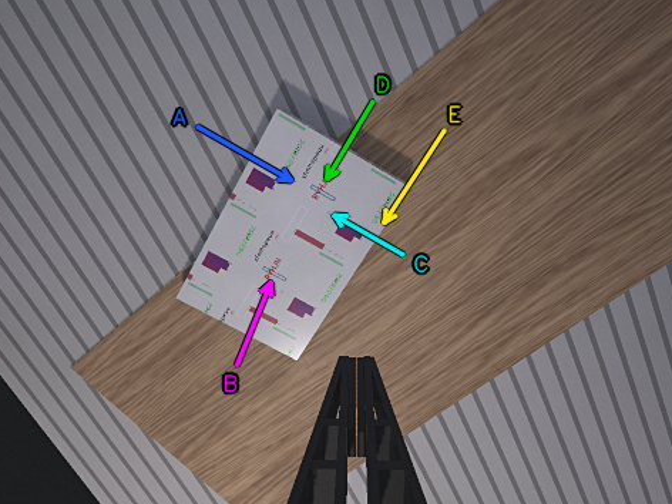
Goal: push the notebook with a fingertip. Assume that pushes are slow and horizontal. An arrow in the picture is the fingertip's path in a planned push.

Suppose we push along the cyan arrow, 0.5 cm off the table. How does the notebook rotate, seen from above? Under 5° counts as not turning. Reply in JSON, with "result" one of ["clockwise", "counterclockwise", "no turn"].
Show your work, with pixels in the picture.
The push goes from [403, 254] to [334, 215].
In the picture, it goes mostly left.
The center of mass is at [289, 241].
The push's line passes above the center of mass.
Pushing left, above the center of mass, turns it counterclockwise.
Answer: {"result": "counterclockwise"}
